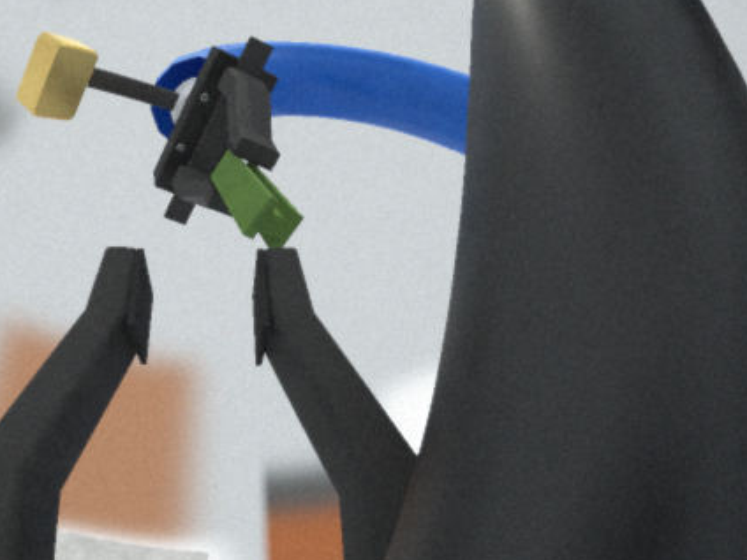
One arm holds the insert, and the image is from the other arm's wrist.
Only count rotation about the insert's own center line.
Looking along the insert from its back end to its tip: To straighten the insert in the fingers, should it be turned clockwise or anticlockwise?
Clockwise
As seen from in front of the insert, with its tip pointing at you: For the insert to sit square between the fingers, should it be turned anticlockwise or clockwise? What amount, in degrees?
Anticlockwise, 8 degrees
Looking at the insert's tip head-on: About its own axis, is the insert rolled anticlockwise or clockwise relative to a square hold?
Clockwise
